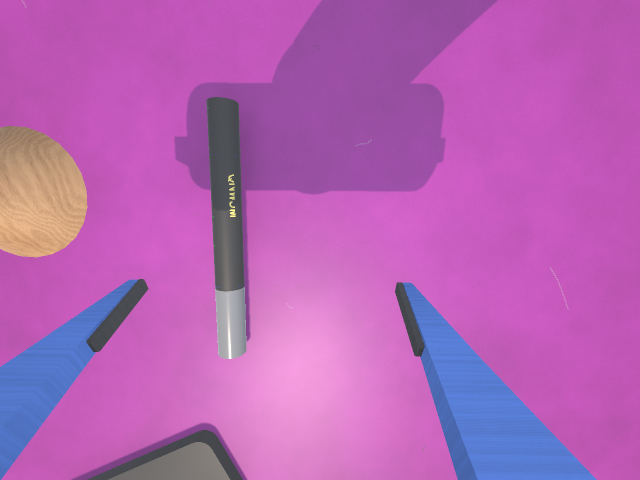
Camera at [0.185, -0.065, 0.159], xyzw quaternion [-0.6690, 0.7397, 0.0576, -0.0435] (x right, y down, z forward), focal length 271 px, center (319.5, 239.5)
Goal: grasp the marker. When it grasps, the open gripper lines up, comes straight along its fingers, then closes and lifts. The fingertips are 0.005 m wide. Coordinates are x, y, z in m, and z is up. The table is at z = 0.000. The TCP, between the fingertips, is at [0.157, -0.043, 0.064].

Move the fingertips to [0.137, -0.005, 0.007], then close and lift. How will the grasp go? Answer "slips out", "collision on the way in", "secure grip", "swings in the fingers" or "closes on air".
secure grip

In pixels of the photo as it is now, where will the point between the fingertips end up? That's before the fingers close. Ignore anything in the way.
[229, 294]
